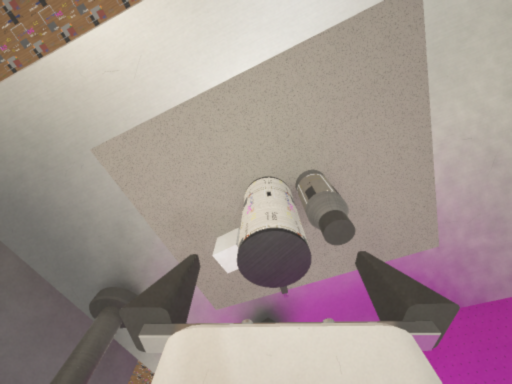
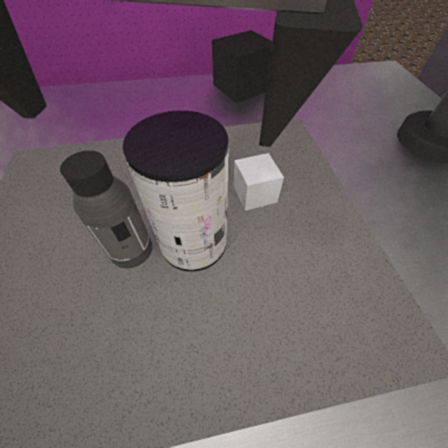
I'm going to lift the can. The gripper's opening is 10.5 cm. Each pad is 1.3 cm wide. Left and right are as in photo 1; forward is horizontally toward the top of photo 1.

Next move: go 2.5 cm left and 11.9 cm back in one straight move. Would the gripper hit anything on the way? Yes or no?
No
